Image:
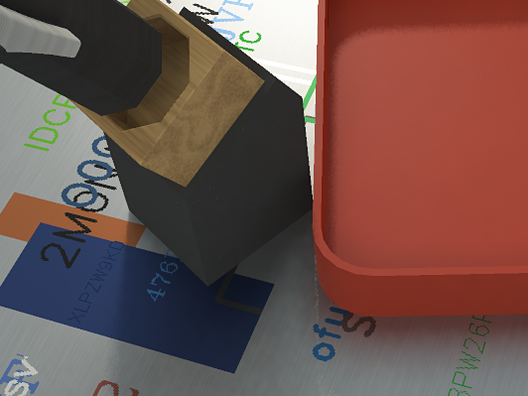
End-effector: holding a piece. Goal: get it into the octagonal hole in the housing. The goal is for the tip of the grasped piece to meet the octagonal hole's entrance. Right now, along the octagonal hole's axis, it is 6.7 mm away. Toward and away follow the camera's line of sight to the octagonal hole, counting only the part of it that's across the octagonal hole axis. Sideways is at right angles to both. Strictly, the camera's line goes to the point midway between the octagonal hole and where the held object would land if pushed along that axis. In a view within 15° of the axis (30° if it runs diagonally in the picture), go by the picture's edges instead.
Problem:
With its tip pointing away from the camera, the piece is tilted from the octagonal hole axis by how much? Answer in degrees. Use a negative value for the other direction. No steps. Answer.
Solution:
0
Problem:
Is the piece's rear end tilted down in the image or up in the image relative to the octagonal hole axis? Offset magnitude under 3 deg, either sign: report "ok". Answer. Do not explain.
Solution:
ok
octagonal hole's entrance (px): (139, 72)
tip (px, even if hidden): (122, 66)
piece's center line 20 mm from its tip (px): (72, 36)
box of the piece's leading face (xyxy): [85, 21, 160, 111]
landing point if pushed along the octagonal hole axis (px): (137, 75)
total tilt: 0 deg
